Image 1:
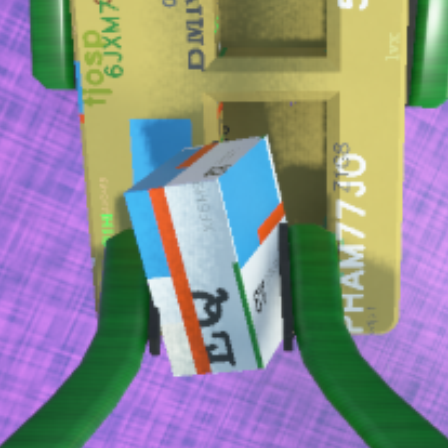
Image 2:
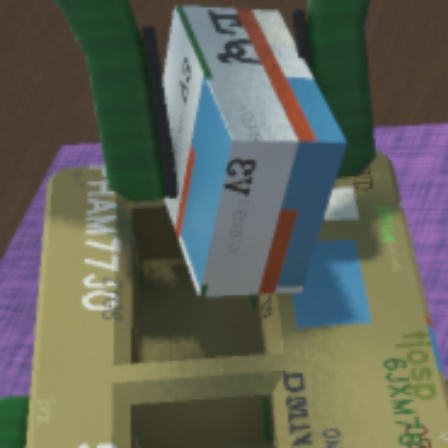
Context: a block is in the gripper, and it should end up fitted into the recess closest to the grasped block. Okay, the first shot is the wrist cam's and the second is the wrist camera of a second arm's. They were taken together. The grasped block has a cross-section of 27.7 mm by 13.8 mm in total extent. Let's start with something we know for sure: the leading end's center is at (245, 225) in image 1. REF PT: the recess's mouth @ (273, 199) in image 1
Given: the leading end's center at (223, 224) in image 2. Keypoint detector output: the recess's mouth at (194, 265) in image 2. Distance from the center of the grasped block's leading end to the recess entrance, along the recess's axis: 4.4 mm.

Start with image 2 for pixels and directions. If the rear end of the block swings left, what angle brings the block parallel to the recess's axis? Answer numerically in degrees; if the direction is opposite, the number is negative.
13
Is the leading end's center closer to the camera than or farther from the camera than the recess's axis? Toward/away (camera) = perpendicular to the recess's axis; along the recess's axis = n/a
farther
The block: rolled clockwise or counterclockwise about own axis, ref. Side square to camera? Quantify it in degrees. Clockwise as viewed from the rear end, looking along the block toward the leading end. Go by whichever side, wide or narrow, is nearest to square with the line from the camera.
counterclockwise, 23°
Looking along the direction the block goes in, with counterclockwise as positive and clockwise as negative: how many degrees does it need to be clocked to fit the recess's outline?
-12°
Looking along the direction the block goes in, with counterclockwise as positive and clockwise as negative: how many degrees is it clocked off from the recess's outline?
12°
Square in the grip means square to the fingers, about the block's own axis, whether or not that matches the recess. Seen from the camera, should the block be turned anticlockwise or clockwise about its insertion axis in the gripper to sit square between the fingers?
Clockwise
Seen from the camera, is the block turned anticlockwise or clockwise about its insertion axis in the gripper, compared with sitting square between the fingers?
Anticlockwise
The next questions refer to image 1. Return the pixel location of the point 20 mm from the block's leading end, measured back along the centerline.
(203, 272)
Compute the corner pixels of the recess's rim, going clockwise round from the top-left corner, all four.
(215, 104), (327, 103), (327, 288), (222, 289)
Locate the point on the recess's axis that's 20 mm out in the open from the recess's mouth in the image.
(268, 242)
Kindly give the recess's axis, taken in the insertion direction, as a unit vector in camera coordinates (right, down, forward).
[0.02, -0.33, 0.94]
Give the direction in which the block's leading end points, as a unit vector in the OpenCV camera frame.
[0.25, -0.33, 0.91]
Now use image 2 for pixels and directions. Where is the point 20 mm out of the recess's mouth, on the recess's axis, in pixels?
(181, 141)
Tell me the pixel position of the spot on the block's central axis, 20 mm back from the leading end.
(251, 96)
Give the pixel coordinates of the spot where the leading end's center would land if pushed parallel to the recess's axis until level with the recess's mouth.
(225, 249)
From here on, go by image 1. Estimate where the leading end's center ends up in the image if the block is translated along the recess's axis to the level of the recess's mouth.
(246, 216)
